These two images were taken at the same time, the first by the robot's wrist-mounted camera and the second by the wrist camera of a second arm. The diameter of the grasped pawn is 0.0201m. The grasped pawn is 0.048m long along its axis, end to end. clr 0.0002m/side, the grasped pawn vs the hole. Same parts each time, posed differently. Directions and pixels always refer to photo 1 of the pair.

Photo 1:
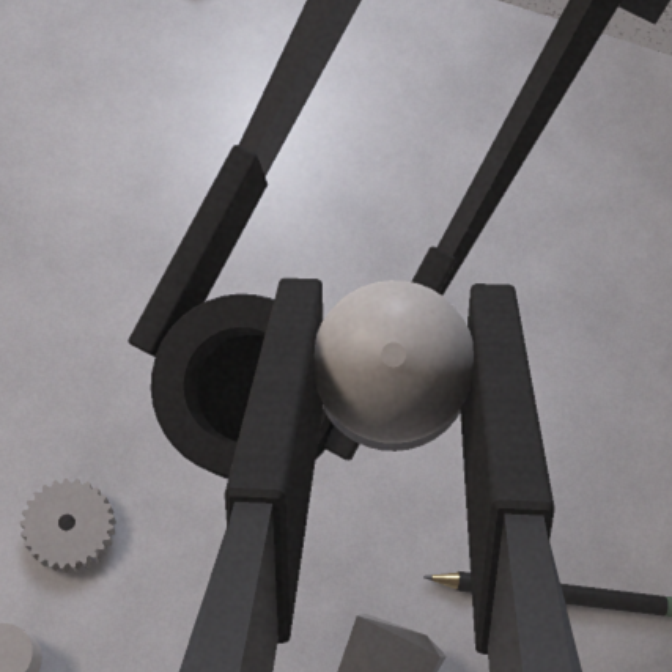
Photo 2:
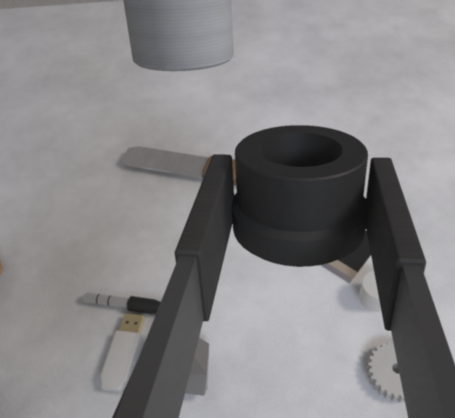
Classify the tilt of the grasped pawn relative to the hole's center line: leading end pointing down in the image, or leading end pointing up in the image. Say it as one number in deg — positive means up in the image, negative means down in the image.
0

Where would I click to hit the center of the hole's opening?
[241, 385]

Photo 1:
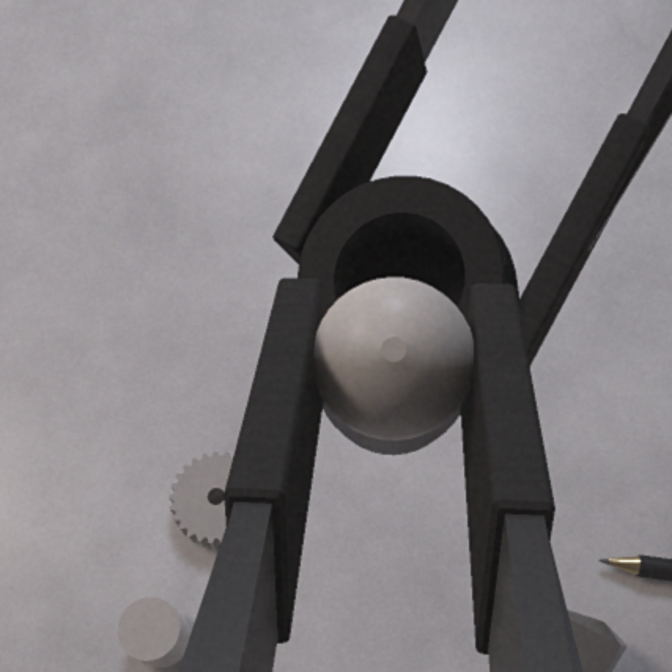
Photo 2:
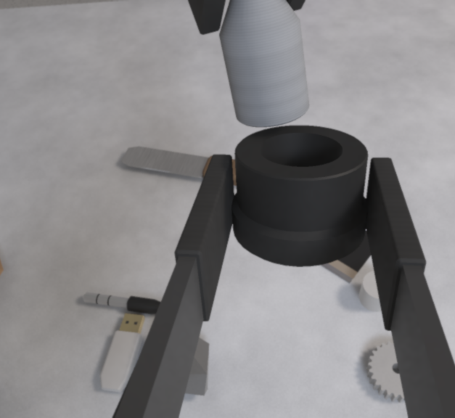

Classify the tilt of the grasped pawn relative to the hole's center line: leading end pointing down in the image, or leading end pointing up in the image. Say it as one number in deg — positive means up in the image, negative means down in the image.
0

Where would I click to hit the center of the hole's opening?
[398, 278]

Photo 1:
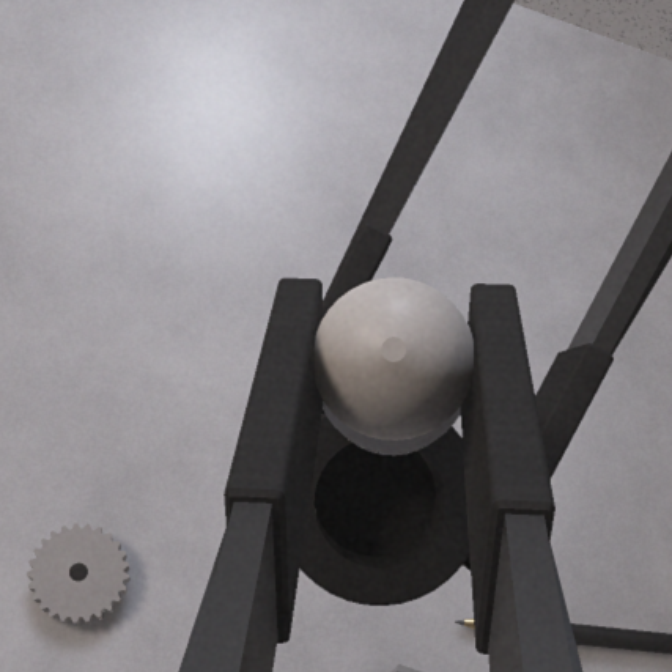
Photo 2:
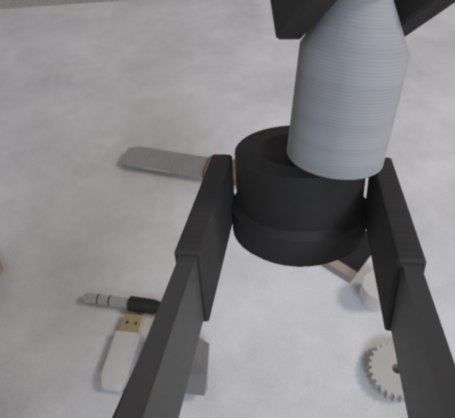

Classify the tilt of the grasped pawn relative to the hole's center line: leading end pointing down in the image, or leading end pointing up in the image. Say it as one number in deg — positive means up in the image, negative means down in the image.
-4

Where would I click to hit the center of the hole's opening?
[380, 502]
